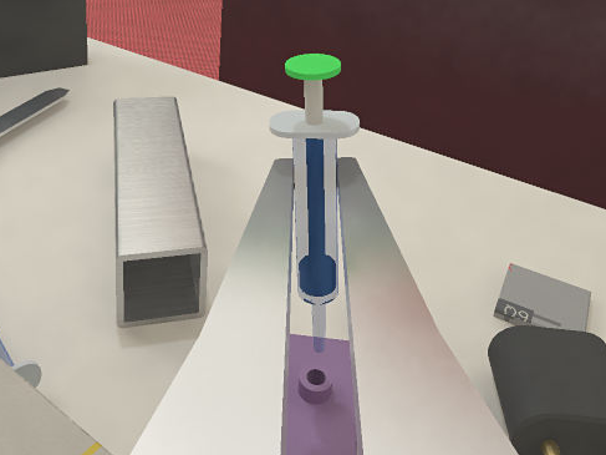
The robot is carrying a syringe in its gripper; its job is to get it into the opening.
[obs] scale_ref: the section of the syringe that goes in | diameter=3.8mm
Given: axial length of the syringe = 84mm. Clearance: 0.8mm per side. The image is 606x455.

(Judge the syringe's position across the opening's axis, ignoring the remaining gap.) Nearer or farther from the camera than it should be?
farther

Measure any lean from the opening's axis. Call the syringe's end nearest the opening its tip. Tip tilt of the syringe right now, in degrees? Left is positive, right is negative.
-6°
